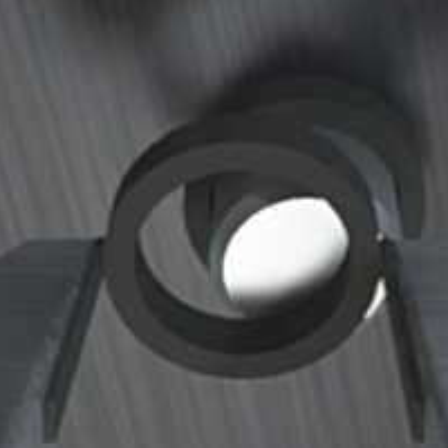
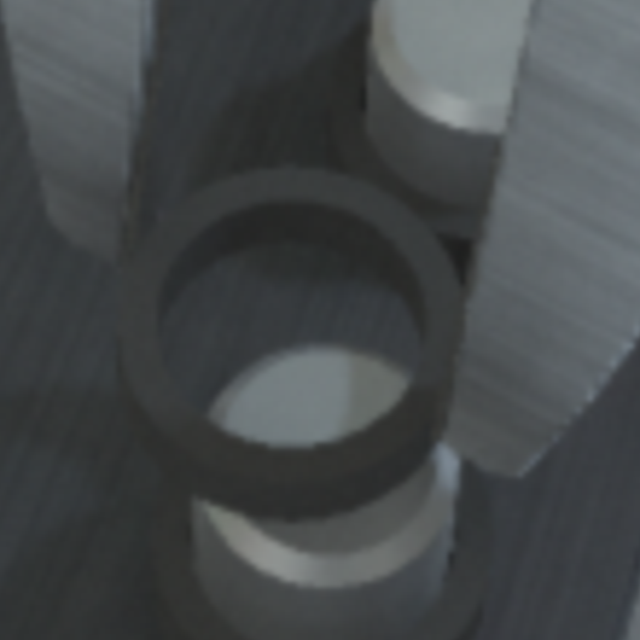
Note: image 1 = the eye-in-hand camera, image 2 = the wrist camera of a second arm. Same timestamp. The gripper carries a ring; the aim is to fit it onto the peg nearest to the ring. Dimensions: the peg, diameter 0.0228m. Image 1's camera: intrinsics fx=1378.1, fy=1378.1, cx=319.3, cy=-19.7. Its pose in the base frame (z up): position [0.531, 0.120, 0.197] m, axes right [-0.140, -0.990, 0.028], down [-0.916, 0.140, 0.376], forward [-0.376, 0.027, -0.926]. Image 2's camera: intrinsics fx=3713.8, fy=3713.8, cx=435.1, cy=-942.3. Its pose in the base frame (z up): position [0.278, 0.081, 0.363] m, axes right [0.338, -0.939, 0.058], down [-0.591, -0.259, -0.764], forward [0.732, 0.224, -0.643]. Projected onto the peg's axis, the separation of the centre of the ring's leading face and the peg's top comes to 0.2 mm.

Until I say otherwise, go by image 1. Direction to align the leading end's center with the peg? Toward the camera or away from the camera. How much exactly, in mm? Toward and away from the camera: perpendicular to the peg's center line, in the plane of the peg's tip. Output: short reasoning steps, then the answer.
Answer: Image 1: leading end at (244, 231), peg at (307, 271)
Image 2: leading end at (289, 361), peg at (329, 451)
Let g be the gap along the axis, d the offset away from image 1's camera, and s the offset to the right in image 1
s ≈ -7.3 mm
In image 1 it looks -4.7 mm out along the axis: 0.56 g + 0.83 d + 0.03 s = -4.7
In image 2 it looks 7.2 mm out along the axis: 0.49 g - 0.78 d - 0.38 s = 7.2
Solving: g = 0.2 mm, d = -5.5 mm
=> 5.5 mm away
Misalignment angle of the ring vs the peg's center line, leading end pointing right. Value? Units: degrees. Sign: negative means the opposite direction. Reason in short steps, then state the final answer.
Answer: Leading end at (244, 231)
10 mm back along its center line: (242, 281)
If it were straight, that would be at (242, 281)
The difference has a component of 0.0 px right
At about 9.35 px/mm, that's 0.0 / 9.35 = 0.0 mm
Its back end leans asin(0.0 / 10) = 0° that way
=> 0
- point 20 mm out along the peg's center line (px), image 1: (311, 383)
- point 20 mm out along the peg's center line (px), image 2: (338, 326)
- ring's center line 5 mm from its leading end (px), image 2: (291, 330)
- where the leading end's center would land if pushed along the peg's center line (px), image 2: (289, 362)
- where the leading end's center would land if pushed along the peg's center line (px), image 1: (244, 230)
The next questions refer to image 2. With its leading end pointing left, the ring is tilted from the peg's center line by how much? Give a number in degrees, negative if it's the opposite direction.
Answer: 0
